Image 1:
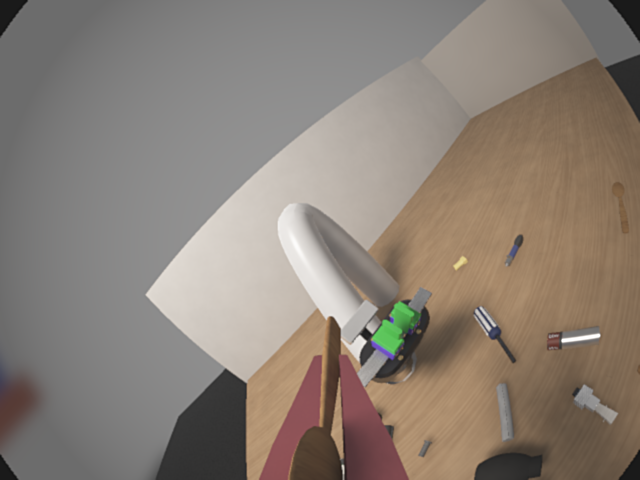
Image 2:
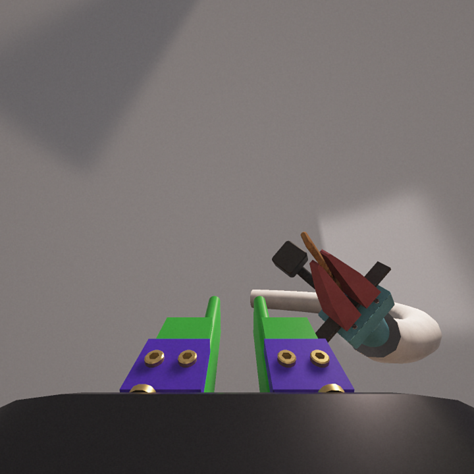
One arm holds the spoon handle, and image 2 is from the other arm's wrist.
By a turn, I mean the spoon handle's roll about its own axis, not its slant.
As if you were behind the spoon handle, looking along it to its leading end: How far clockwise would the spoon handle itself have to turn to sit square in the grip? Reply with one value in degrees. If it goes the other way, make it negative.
28
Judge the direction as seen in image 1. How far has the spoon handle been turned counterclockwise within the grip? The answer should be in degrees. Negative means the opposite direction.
28
